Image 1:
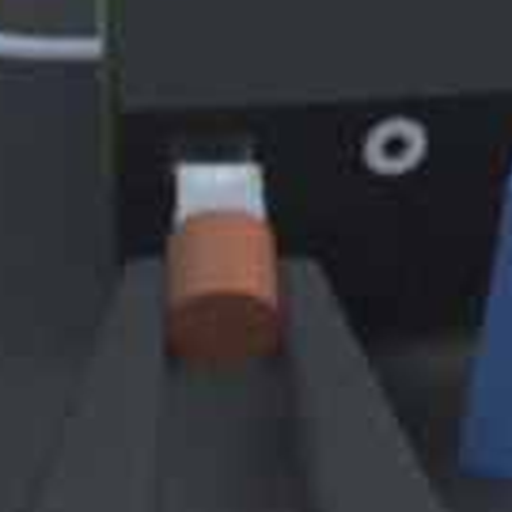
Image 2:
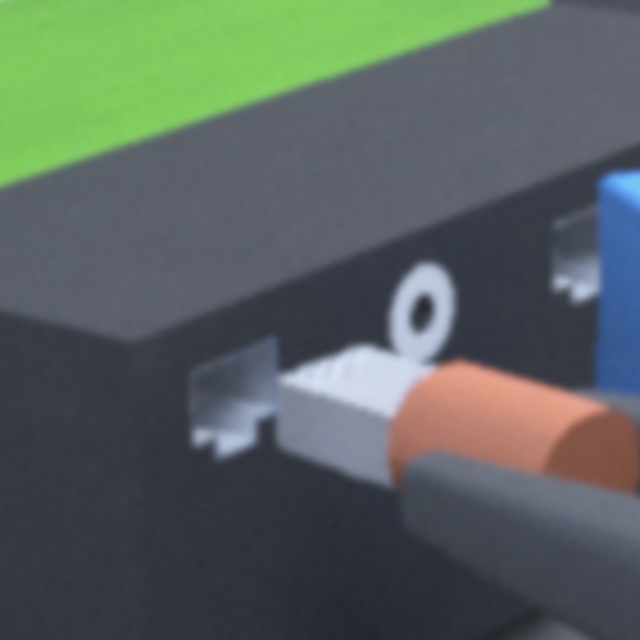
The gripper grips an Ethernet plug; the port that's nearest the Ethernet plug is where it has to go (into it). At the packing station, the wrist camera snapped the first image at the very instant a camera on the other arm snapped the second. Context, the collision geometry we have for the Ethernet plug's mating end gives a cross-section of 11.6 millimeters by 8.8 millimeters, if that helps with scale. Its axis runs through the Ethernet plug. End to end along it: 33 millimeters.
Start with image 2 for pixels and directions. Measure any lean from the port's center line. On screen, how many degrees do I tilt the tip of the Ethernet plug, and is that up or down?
2.6°, down

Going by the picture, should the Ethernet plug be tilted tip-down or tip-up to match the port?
tip-down

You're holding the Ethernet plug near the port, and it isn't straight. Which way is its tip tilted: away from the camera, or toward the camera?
away

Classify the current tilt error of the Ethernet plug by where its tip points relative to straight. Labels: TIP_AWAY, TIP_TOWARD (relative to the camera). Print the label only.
TIP_AWAY

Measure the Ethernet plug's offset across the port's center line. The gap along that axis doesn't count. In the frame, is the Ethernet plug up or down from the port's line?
It's up from the line in the frame.

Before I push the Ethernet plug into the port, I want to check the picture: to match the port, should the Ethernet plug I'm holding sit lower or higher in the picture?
lower

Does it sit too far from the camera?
No.
